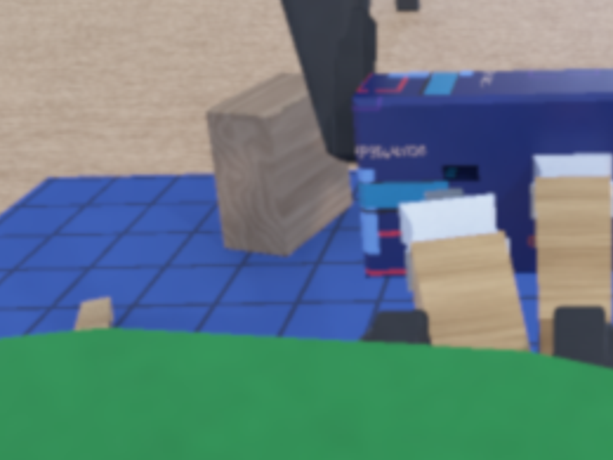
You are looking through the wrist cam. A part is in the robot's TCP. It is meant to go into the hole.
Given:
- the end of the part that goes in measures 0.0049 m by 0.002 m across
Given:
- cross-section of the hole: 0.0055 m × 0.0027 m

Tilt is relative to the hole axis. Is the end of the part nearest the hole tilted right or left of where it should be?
left

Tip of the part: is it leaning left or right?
Left.

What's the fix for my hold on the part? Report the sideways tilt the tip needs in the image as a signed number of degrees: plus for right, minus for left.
13°

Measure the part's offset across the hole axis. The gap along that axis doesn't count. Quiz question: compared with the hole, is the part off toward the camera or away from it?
Toward it

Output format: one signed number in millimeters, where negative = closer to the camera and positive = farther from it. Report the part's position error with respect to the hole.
-3.7

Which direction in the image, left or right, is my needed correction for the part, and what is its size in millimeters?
Right, 1.4 mm

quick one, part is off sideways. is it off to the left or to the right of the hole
to the left

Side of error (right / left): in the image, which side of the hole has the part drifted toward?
Left
